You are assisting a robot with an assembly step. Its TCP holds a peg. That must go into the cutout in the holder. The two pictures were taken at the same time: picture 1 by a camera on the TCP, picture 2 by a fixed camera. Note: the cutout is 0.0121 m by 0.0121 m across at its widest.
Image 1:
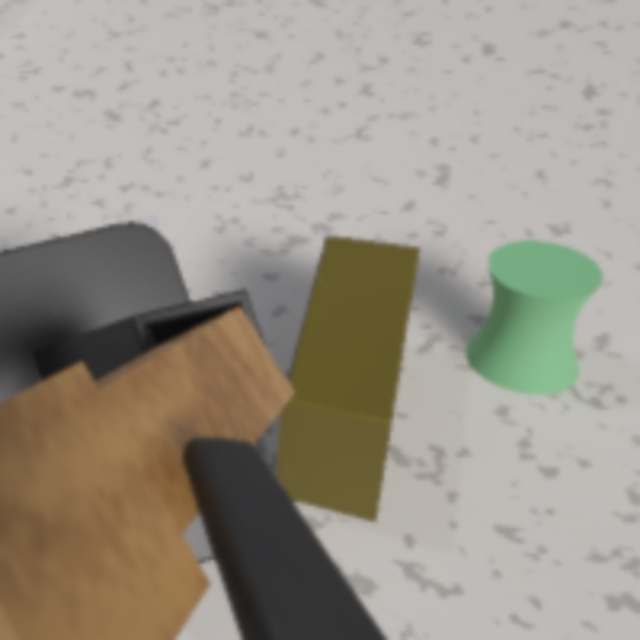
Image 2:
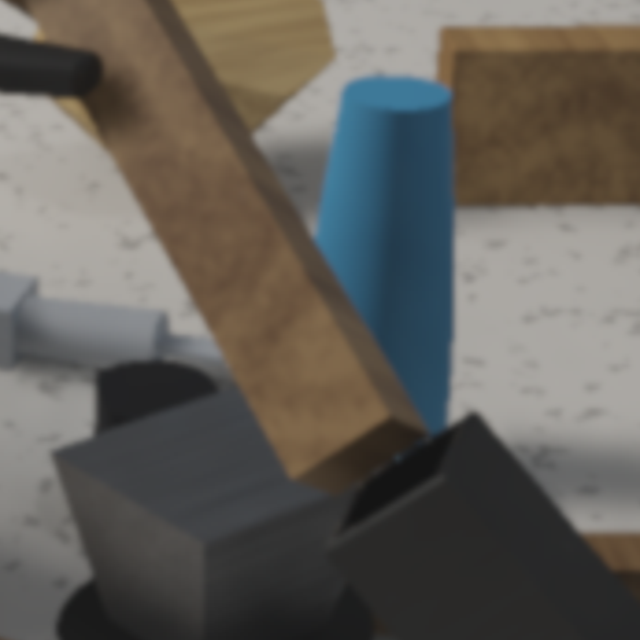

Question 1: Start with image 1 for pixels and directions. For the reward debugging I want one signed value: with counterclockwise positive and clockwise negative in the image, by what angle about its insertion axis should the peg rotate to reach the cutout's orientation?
-14°
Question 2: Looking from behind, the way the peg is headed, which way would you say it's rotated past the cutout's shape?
Counterclockwise.
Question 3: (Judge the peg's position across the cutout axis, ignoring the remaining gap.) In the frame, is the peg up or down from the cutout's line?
It's down from the line in the frame.
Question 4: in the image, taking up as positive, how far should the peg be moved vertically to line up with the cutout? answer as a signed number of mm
+1.5 mm
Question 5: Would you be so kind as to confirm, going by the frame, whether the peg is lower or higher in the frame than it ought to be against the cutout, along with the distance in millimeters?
Lower, 1.5 mm
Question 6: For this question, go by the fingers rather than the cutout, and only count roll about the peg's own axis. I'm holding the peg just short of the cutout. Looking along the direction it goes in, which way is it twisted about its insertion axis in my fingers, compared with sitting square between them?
Counterclockwise
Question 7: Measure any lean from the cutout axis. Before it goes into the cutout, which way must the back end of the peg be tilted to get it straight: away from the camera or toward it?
The back end must be tilted 32° away from the camera.
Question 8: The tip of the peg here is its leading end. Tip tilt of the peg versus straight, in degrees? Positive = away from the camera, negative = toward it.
+32°
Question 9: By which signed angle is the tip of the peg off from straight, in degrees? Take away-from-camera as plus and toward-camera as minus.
+32°
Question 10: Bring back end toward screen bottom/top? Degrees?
Toward screen top, 7°
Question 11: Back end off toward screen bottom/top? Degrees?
Toward screen bottom, 7°
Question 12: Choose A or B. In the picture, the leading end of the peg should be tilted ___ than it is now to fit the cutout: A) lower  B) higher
A
